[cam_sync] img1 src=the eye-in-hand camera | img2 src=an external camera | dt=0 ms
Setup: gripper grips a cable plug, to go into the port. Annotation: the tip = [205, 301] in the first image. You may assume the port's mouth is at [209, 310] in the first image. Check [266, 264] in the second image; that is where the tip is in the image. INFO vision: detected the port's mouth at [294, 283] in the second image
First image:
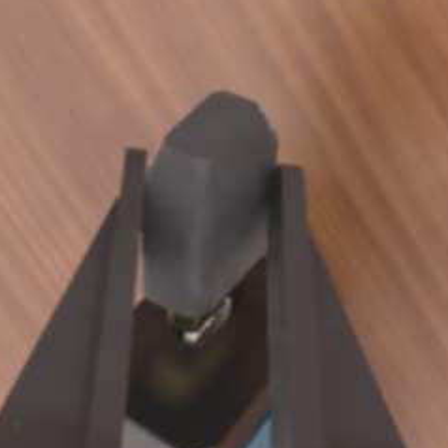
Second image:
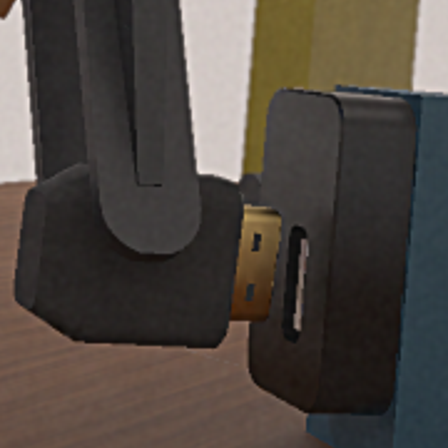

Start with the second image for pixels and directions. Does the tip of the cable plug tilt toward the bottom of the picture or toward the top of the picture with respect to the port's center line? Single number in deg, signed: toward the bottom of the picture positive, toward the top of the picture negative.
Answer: +1.1
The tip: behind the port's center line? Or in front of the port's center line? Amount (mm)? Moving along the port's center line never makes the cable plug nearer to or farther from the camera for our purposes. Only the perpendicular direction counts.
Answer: 0.3 mm in front
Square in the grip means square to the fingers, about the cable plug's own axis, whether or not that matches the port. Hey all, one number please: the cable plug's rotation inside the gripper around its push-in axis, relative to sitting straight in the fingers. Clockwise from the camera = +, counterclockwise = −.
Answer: 31.3°
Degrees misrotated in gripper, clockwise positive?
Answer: +31.3°
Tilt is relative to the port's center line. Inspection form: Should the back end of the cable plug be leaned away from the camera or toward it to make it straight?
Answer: The back end should be leaned 5.4° away from the camera.
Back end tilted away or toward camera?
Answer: toward
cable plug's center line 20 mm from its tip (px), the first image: [210, 190]
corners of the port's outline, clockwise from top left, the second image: [290, 223], [309, 228], [299, 345], [280, 337]
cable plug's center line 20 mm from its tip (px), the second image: [114, 254]
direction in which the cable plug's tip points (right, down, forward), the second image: [0.94, 0.10, 0.33]
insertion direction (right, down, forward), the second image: [0.97, 0.07, 0.25]
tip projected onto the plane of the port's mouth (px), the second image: [295, 266]
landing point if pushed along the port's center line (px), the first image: [202, 319]
